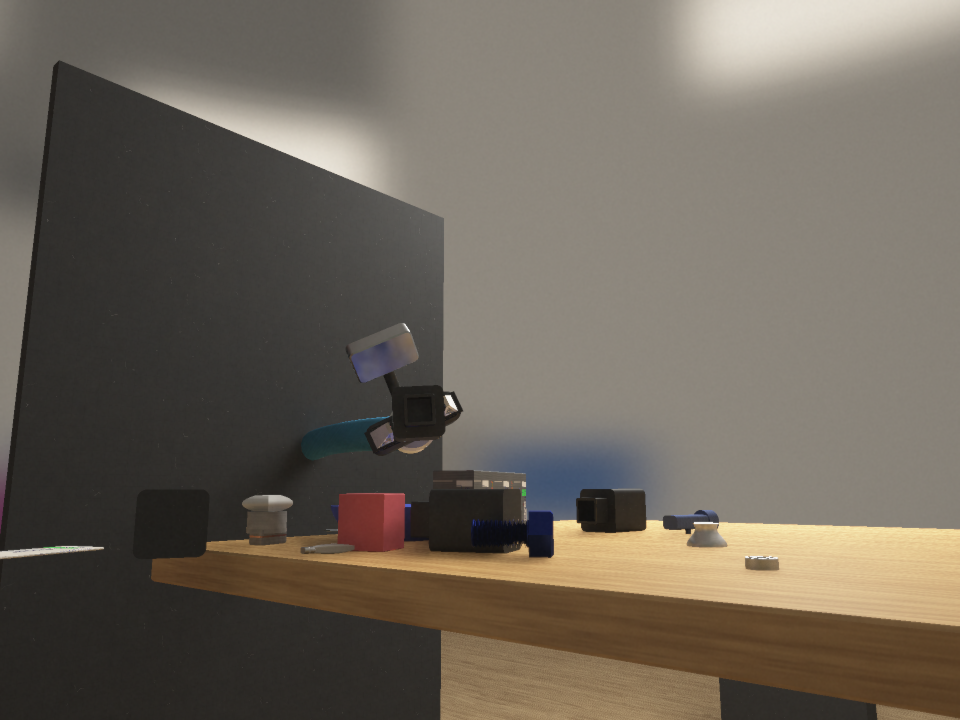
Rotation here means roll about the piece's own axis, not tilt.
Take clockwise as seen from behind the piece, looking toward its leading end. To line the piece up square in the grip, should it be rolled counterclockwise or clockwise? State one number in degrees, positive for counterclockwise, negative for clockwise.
-22
